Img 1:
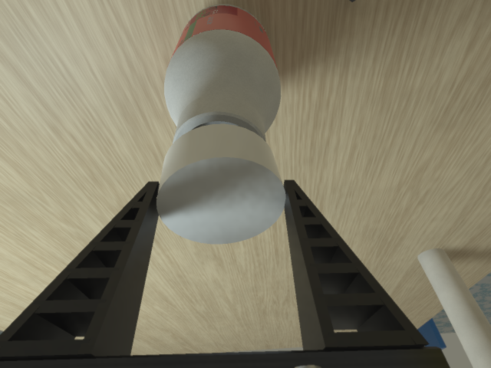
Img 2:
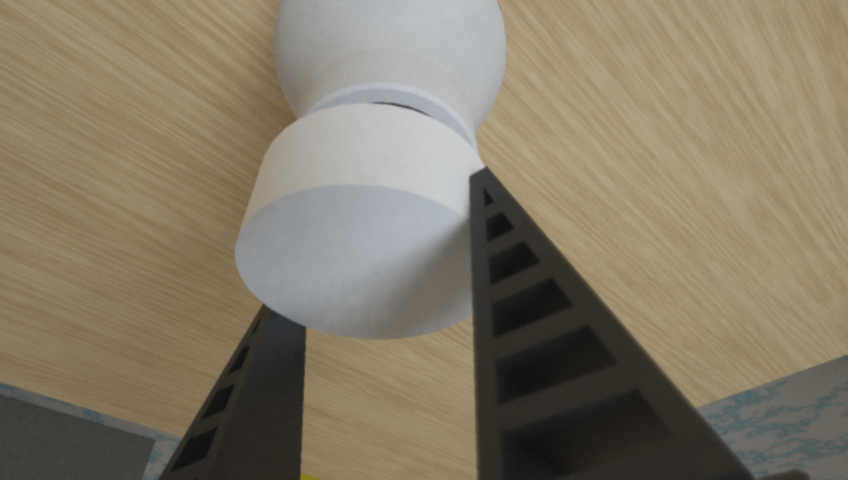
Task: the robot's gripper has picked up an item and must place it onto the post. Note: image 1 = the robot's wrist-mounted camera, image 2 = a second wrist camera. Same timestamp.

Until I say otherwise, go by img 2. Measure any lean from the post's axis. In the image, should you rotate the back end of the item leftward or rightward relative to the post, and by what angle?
Rightward, 2°
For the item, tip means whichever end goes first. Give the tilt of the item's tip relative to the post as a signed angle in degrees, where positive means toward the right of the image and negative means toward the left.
+2°
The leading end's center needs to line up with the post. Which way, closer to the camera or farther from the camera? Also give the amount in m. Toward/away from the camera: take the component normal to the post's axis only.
Farther, 0.001 m
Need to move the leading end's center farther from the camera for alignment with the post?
Yes
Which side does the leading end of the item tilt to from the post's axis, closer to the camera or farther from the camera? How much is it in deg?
Closer, 5°
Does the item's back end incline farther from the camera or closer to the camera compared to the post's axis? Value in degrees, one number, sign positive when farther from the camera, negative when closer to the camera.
5
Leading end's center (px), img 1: (220, 172)
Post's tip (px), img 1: (220, 154)
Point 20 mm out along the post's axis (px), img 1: (218, 188)
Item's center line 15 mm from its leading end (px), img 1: (222, 198)
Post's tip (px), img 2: (384, 171)
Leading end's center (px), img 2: (376, 197)
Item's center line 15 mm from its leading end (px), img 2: (370, 256)
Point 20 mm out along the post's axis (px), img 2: (380, 236)
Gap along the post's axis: 0.010 m
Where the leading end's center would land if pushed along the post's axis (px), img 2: (378, 168)
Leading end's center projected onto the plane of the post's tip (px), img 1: (221, 157)
